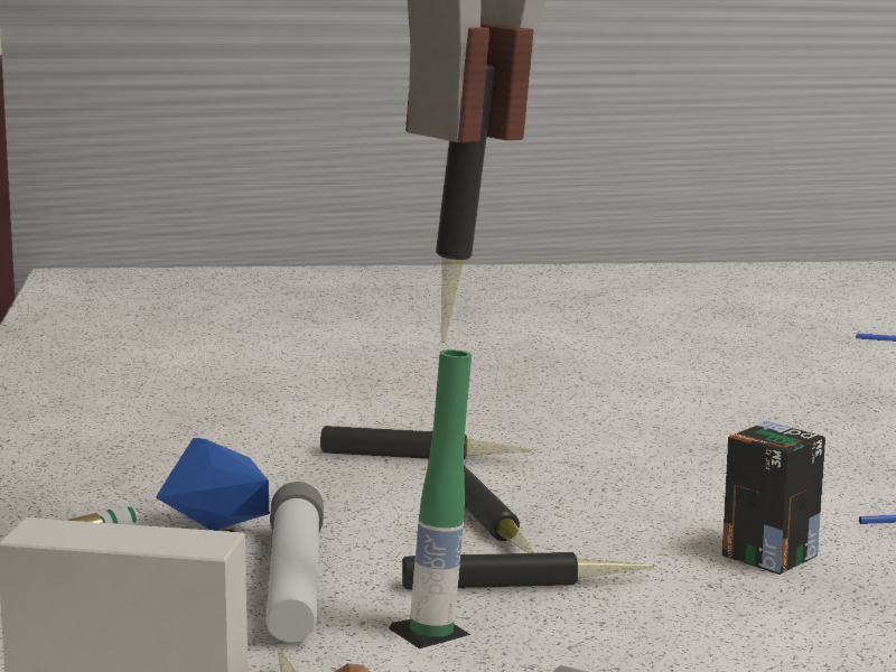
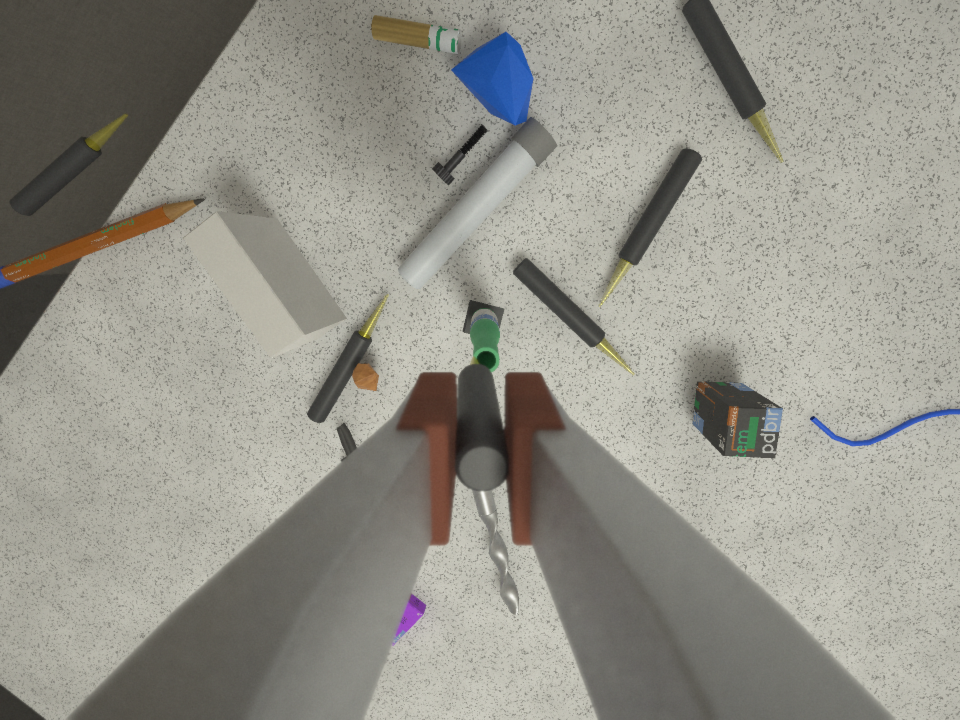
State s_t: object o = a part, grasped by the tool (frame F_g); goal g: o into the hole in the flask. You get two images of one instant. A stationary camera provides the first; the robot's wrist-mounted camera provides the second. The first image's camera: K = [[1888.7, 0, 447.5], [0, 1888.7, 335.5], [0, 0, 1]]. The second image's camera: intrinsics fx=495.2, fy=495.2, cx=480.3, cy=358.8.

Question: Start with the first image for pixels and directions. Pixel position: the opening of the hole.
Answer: [455, 353]
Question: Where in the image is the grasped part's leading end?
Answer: [442, 341]
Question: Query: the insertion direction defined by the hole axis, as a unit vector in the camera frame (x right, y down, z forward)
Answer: [-0.08, 0.97, 0.22]
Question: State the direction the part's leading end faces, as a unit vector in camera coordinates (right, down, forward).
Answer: [-0.12, 0.97, 0.21]
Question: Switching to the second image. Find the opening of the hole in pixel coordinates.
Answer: [486, 360]
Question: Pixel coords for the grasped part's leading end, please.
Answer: [474, 358]
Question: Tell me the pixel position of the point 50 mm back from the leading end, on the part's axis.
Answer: [477, 403]
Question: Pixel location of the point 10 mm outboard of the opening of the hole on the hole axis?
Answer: [486, 367]
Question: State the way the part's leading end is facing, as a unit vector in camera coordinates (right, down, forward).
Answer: [-0.03, -0.25, 0.97]
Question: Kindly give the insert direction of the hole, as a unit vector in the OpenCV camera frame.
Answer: [0.00, -0.24, 0.97]
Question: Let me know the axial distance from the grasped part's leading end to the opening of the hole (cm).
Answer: 0.4 cm
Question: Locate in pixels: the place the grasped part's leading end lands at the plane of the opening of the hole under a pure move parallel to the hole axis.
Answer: [474, 355]
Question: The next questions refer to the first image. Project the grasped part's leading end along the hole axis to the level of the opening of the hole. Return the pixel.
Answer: [441, 353]
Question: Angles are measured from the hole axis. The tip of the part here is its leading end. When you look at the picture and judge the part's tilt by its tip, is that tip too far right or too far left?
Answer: The tip is too far left.
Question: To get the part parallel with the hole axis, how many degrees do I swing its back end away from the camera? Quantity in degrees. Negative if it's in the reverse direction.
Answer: -0.8
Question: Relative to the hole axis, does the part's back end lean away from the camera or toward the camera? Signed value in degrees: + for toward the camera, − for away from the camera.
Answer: -0.8
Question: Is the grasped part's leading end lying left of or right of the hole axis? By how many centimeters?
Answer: Left, 0.4 cm
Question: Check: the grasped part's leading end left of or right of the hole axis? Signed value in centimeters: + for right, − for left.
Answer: -0.4
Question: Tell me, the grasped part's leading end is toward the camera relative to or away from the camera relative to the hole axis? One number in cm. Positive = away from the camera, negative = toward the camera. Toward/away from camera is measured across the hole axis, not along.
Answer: -0.2
